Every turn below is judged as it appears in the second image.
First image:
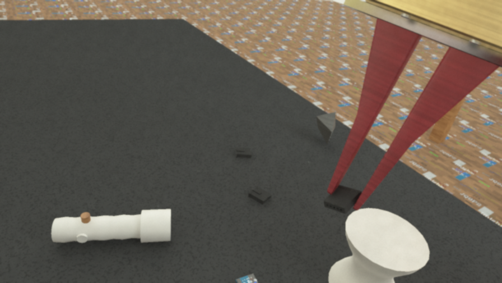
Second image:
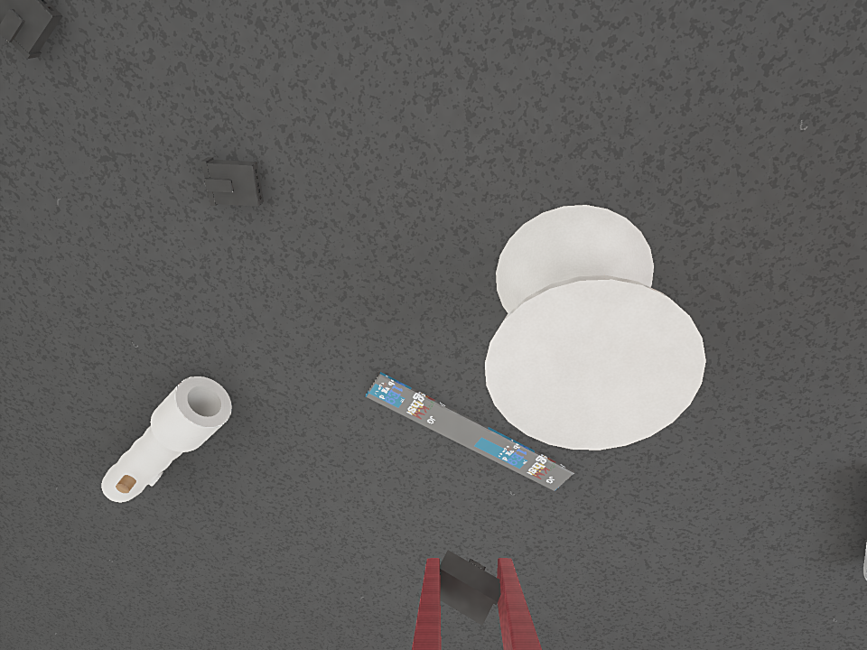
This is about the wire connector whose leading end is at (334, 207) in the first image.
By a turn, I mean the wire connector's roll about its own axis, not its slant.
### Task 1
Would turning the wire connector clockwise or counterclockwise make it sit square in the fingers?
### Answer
Counterclockwise
